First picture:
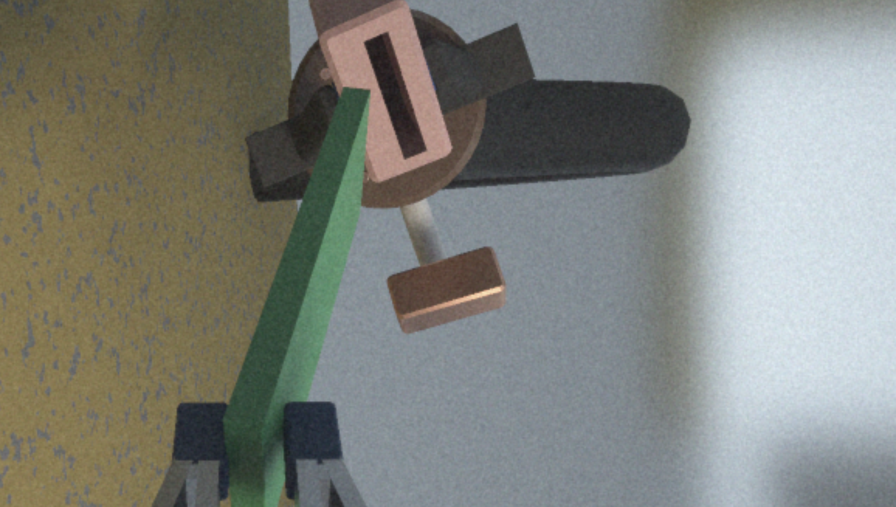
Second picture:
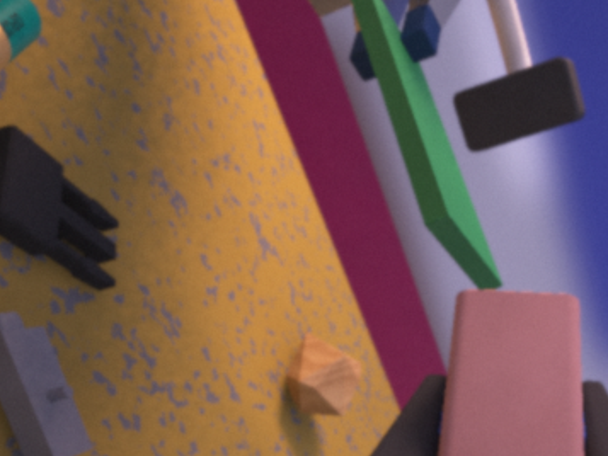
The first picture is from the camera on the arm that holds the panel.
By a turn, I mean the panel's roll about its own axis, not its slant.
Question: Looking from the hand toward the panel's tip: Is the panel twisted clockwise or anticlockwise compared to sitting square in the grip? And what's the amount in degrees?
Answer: 2.0° anticlockwise

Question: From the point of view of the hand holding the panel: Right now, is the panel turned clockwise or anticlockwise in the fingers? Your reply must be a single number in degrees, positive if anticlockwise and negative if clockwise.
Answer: +2.0
